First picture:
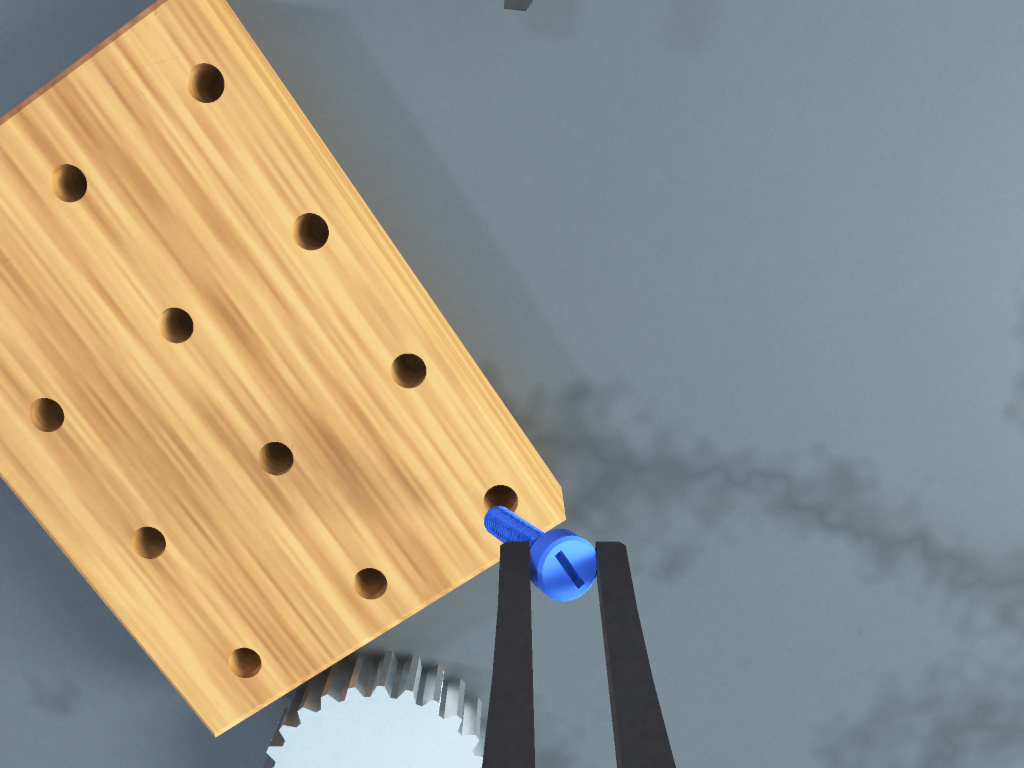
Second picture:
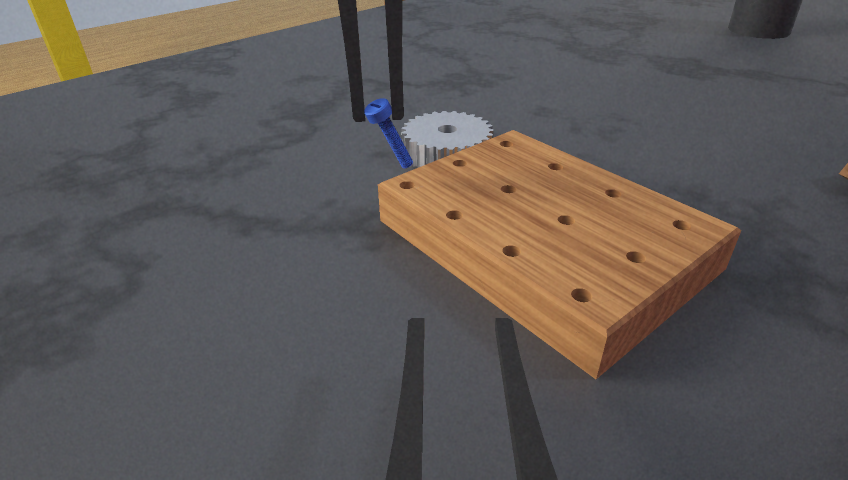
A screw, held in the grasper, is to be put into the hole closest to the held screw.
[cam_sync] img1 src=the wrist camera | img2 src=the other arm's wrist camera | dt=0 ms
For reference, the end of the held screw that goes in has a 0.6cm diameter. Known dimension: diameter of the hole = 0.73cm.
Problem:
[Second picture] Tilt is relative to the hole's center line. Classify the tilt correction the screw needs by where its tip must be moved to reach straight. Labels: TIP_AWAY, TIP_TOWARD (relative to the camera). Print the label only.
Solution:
TIP_TOWARD
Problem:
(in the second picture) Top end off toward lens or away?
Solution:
toward
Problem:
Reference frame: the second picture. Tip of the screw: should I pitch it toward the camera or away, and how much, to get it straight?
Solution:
Toward, 6.3°
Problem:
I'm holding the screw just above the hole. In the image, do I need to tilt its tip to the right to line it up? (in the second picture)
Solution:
No
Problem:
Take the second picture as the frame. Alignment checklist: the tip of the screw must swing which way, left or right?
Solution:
left
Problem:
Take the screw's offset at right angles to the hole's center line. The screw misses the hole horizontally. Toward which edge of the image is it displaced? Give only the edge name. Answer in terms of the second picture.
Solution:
right
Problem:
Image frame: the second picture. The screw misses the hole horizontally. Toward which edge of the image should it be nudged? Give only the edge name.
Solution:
left
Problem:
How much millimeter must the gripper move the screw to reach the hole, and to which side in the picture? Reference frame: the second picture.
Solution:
0.6 mm to the left
